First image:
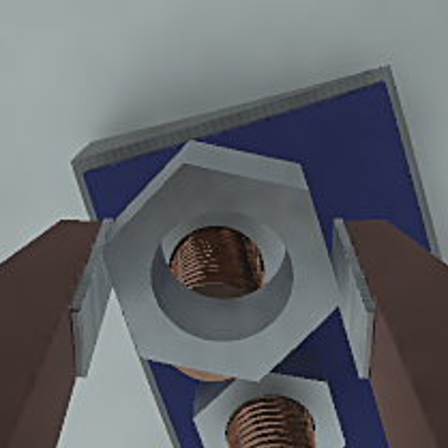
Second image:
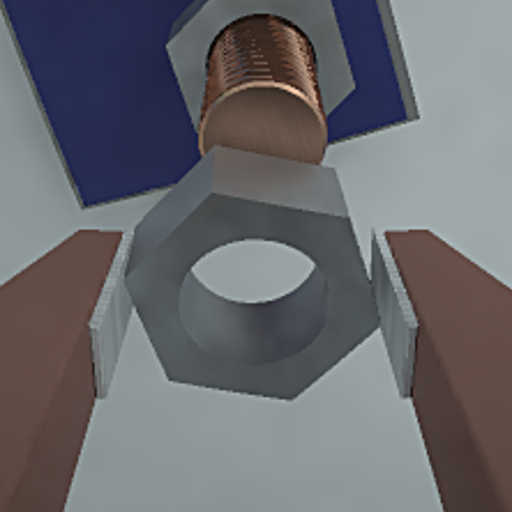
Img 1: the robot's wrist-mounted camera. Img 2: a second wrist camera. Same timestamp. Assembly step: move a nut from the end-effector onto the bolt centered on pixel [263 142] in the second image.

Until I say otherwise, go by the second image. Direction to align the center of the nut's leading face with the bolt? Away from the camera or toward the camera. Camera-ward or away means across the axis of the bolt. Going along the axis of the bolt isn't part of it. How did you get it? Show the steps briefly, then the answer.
The second image: leading end at (252, 247), bolt at (263, 142)
The first image: leading end at (224, 241), bolt at (214, 335)
Let g be the gap along the axis, d the offset away from the second image's camera, and s the offset to the right in the second image
s ≈ -1.4 mm
In the second image it looks 13.3 mm out along the axis: 0.41 g + 0.91 d + 0.02 s = 13.3
In the first image it looks -12.7 mm out along the axis: 0.4 g - 0.92 d + 0.03 s = -12.7
Solving: g = 1.0 mm, d = 14.2 mm
Answer: Toward

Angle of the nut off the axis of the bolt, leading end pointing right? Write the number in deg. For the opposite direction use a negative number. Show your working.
Leading end at (252, 247)
10 mm back along its center line: (254, 288)
If it were straight, that would be at (252, 291)
The difference has a component of 1.9 px right
At about 8.75 px/mm, that's 1.9 / 8.75 = 0.2 mm
Its back end leans asin(0.2 / 10) = 1° that way, so its leading end points left
Answer: -1

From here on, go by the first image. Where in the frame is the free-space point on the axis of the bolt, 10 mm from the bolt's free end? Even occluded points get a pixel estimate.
(214, 365)

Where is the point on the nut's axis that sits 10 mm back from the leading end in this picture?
(222, 267)

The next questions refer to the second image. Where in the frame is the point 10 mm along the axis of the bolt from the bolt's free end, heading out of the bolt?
(264, 179)

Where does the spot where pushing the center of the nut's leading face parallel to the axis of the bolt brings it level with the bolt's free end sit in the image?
(252, 244)

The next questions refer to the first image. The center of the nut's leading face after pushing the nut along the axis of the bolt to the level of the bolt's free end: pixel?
(224, 240)
